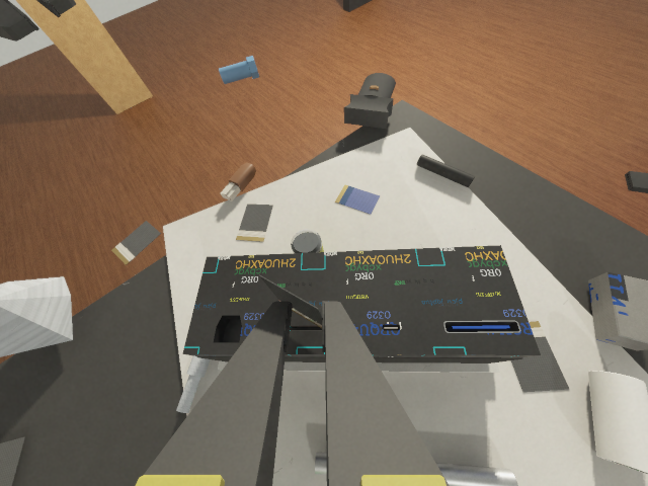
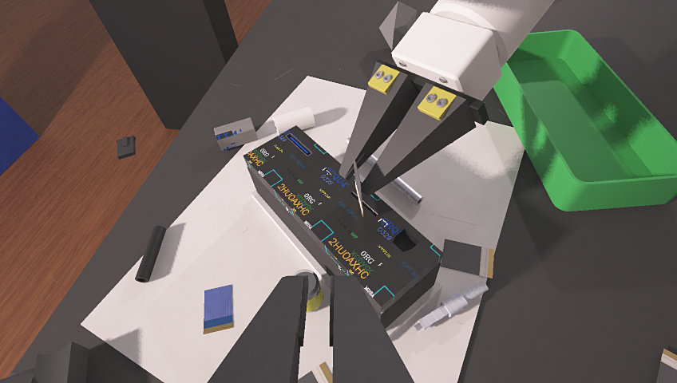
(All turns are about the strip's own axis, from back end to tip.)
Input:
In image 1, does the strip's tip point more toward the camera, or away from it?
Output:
Away
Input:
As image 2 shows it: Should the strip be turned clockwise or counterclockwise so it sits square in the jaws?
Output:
Counterclockwise
